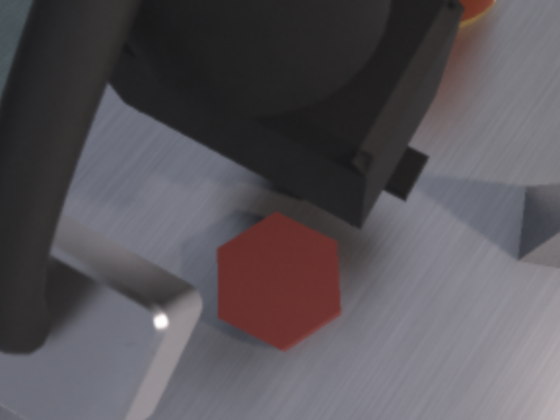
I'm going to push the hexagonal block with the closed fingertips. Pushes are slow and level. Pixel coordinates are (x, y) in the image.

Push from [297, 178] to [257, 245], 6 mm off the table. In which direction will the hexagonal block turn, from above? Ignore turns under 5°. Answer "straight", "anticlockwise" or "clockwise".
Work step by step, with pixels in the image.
In the image, it goes mostly down.
The center of mass is at [280, 282].
The push's line passes left of the center of mass.
Pushing down, left of the center of mass, turns it counterclockwise.
Answer: anticlockwise
